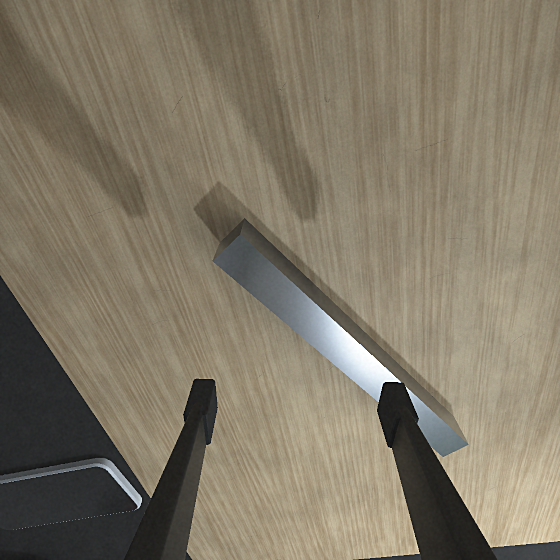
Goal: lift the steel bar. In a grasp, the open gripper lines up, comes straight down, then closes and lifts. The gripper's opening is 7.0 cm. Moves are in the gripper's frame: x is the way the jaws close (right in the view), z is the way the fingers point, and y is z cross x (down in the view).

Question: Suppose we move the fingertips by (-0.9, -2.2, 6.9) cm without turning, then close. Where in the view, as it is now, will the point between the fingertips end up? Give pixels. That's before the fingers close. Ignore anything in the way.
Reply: (279, 274)

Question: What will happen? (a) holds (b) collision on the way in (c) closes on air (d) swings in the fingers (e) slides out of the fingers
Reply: d

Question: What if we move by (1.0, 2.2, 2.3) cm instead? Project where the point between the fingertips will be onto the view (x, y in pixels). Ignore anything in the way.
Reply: (313, 391)

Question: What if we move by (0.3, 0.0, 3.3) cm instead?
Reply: (301, 345)

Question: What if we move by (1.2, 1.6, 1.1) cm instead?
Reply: (321, 402)

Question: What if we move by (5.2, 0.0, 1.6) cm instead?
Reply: (407, 370)

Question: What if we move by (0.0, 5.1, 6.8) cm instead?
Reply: (290, 370)

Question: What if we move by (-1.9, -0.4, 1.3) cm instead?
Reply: (255, 366)

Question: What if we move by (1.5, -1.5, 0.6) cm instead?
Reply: (335, 359)

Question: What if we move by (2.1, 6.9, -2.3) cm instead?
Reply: (339, 539)
